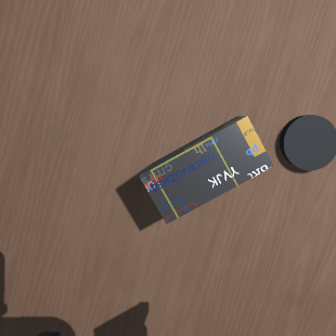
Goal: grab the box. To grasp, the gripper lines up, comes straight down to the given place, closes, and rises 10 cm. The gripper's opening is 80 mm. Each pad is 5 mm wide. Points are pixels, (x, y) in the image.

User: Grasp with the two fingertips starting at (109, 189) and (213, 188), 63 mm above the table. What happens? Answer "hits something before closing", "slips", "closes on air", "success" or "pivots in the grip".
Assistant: hits something before closing
